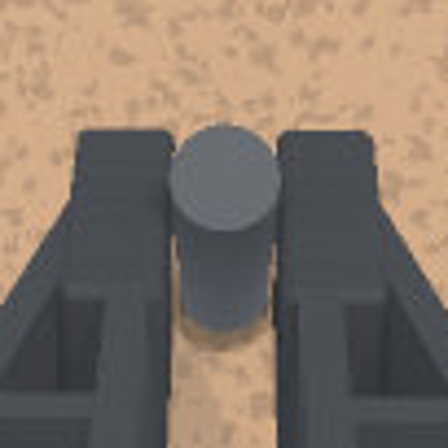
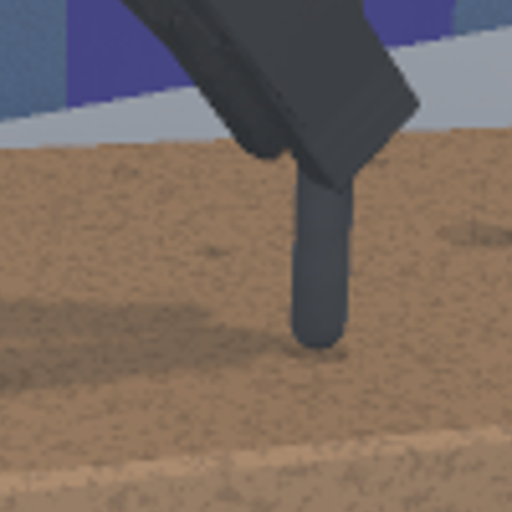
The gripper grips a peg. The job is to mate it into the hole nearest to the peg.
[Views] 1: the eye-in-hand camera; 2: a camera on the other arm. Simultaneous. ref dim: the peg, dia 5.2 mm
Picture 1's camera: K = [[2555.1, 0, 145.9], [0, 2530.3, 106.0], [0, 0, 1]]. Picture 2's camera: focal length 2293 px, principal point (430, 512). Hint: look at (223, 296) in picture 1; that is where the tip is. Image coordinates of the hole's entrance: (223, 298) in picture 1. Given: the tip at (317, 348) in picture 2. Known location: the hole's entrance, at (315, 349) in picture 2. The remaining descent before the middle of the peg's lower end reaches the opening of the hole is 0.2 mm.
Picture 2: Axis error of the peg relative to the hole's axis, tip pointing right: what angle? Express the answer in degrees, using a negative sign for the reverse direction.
0
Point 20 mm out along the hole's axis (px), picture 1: (223, 235)
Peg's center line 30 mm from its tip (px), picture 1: (224, 192)
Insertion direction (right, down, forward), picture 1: [0.03, 0.24, 0.97]
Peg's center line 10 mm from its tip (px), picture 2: (322, 243)
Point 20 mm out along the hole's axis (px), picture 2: (325, 136)
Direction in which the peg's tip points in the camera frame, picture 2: [-0.06, 0.91, 0.40]
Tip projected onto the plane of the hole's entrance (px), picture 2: (317, 349)
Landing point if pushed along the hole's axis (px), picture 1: (223, 296)
